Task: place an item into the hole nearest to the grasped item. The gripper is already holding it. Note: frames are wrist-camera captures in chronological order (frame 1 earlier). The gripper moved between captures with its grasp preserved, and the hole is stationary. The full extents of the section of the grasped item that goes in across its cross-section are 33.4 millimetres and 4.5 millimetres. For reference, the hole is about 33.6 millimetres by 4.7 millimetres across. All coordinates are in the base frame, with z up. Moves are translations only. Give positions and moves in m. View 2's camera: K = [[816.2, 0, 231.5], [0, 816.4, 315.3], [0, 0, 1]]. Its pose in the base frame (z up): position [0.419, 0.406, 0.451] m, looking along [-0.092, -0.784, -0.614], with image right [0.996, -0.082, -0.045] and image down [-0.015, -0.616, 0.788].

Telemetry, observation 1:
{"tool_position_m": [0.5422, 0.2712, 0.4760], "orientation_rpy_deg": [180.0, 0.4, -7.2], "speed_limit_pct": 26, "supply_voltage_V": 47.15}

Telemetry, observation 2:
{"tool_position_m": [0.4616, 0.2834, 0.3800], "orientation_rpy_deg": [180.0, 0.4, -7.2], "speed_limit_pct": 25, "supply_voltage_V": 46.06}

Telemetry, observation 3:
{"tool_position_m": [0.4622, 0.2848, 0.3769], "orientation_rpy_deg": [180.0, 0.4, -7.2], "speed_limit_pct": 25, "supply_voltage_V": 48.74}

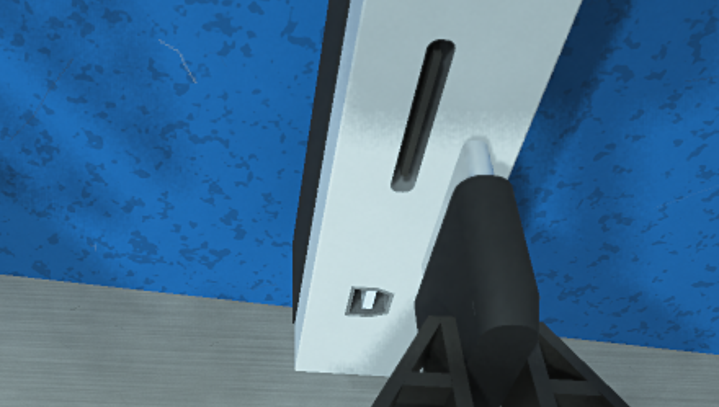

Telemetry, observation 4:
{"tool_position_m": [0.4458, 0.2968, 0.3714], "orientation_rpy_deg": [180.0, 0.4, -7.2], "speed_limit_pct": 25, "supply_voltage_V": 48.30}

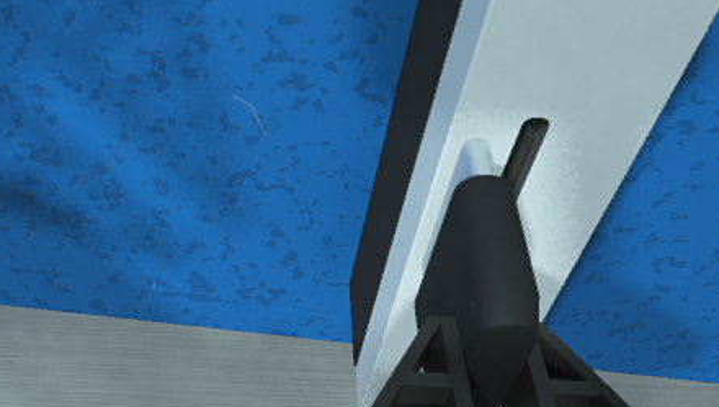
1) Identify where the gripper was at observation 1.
[0.5422, 0.2712, 0.4760]

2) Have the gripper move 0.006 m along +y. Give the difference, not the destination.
[0.0000, 0.0060, 0.0000]
